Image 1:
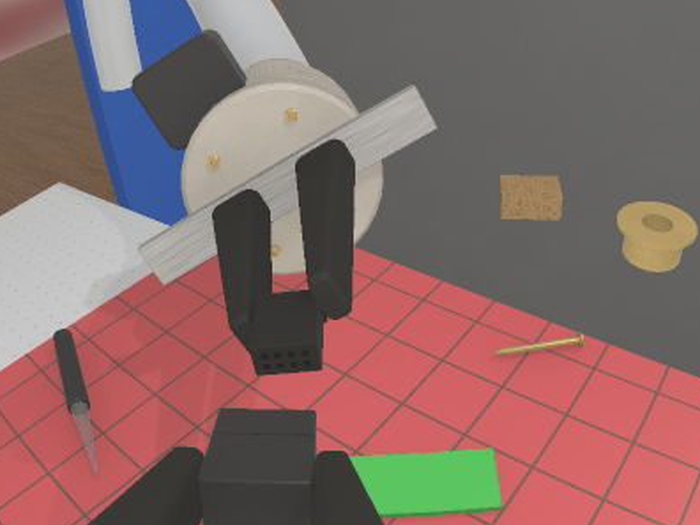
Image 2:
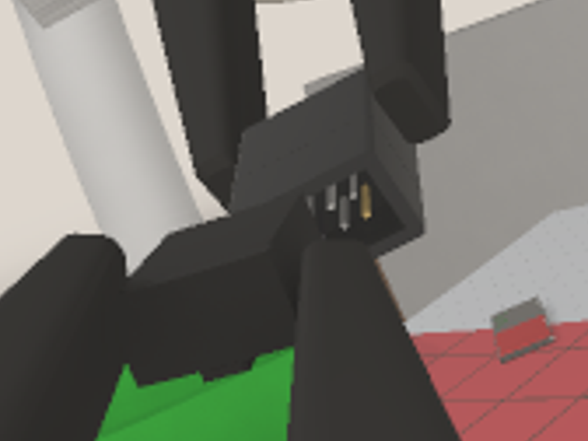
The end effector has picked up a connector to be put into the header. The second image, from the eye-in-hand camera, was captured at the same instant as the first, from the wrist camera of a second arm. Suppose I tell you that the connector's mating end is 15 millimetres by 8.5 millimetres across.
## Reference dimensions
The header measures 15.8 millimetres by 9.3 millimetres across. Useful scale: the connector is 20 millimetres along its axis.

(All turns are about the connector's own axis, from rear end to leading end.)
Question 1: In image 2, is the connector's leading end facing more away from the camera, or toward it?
Away
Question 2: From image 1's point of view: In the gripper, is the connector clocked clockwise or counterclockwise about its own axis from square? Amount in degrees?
Clockwise, 21.4°
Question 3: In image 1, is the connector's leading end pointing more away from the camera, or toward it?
Toward
